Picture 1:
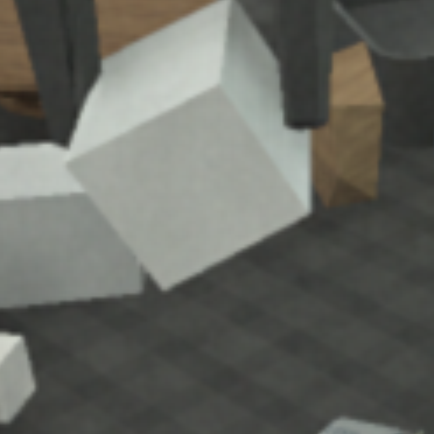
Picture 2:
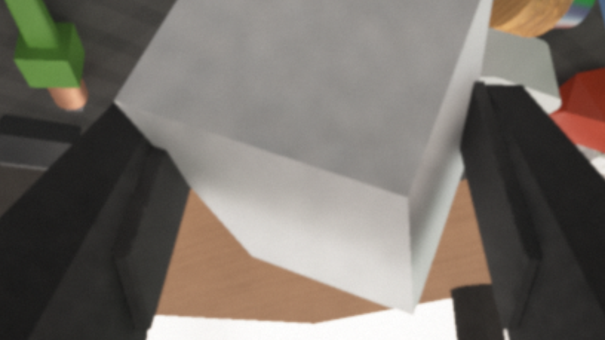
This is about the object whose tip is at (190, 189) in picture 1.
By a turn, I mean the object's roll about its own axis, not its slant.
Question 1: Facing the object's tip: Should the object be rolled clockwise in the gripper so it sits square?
yes

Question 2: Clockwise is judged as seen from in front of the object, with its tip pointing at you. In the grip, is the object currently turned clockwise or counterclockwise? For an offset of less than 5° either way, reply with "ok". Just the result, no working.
counterclockwise

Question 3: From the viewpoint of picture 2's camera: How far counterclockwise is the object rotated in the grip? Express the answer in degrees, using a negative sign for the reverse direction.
-22
